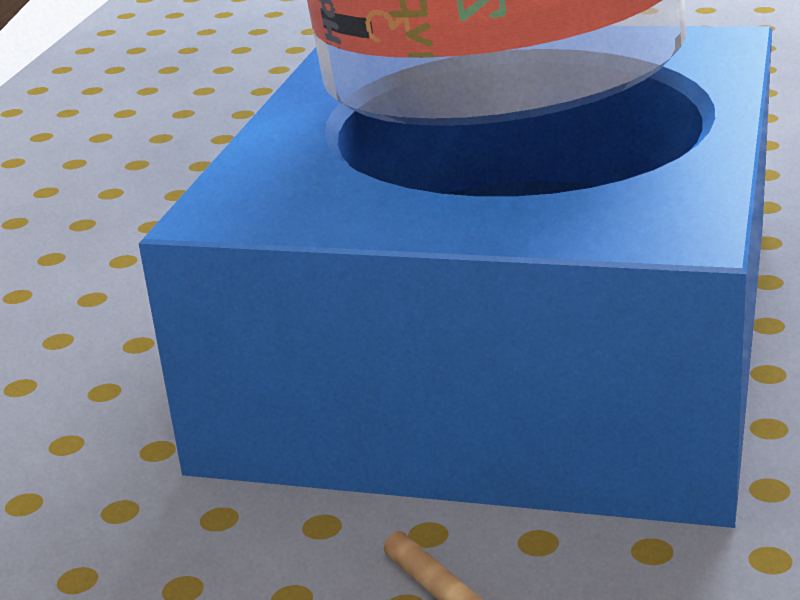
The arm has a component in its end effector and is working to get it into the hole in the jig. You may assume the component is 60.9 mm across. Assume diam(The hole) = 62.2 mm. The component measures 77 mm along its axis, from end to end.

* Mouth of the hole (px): (517, 114)
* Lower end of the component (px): (503, 61)
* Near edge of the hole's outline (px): (521, 190)
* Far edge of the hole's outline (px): (514, 53)
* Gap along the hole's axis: 0.0095 m
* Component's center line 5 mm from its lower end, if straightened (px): (502, 32)
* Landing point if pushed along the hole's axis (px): (506, 114)

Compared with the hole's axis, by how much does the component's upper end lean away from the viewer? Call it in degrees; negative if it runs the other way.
1

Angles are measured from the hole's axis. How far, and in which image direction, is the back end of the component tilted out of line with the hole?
5° to the left

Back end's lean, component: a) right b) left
b
